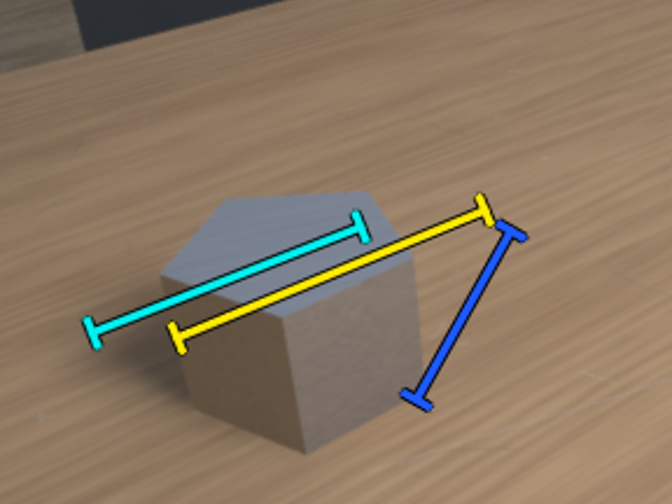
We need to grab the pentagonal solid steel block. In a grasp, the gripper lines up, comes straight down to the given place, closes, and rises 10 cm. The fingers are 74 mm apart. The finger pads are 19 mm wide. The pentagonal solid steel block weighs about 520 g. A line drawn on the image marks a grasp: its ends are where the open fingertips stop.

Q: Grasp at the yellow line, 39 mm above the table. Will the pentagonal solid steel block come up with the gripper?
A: No
